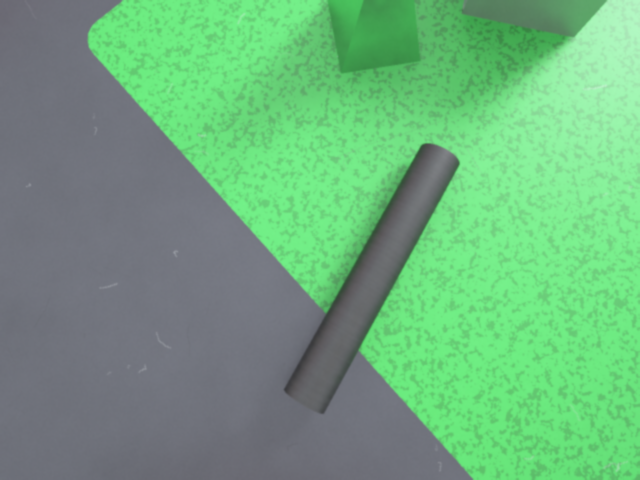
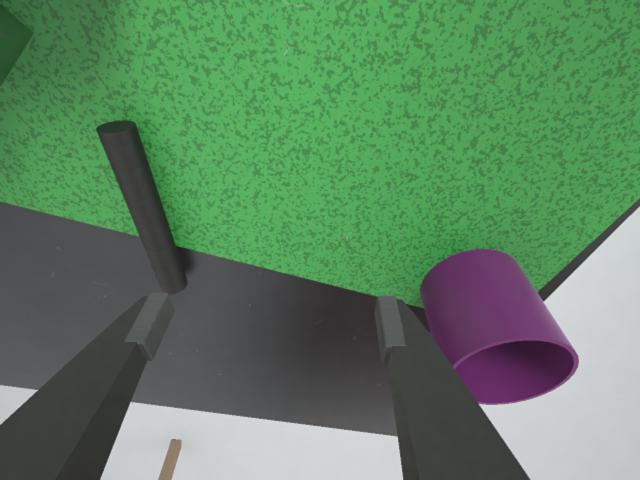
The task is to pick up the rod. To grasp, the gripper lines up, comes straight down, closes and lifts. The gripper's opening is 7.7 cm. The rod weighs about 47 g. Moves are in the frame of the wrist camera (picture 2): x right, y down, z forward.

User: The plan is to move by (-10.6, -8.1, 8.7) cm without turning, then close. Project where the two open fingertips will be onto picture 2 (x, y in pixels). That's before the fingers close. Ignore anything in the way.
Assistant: (65, 148) and (185, 149)

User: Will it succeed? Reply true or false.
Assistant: true

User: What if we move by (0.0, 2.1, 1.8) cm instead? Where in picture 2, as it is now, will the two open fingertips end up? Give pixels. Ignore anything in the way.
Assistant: (191, 342) and (369, 344)

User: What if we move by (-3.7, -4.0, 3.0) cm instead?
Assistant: (120, 203) and (284, 205)
